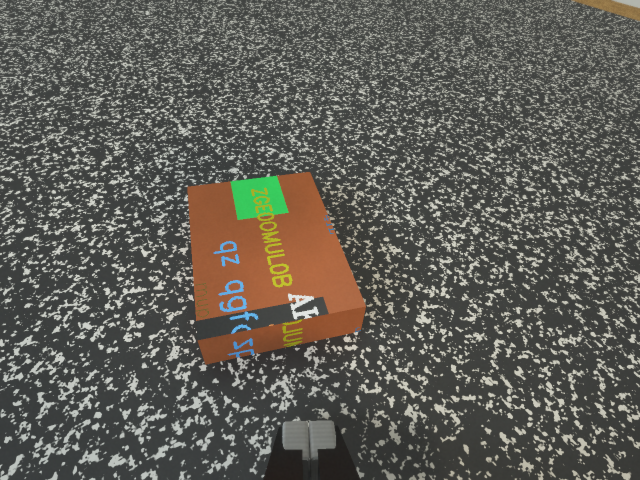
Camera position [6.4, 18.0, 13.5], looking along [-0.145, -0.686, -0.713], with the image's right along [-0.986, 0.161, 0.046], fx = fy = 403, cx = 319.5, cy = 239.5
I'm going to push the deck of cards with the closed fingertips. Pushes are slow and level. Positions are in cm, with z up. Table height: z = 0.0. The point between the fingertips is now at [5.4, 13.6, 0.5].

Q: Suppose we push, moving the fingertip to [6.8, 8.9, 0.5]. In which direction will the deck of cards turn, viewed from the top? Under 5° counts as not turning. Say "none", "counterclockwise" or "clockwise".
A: clockwise
